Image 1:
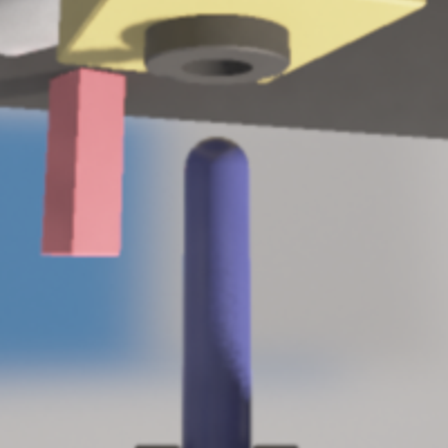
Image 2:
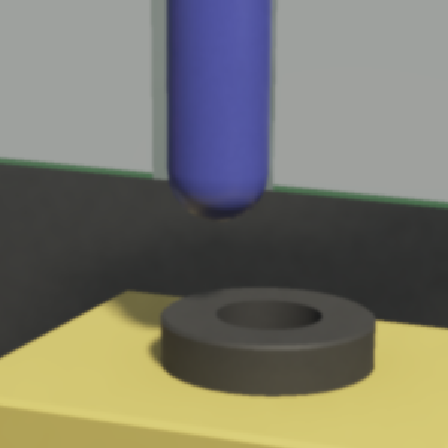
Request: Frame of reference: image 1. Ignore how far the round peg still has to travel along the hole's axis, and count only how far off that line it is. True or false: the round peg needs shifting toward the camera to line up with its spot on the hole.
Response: True

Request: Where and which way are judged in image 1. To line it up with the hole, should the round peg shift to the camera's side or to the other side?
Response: the camera's side

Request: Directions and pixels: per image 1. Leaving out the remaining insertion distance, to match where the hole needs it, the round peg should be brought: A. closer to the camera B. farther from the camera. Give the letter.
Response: A
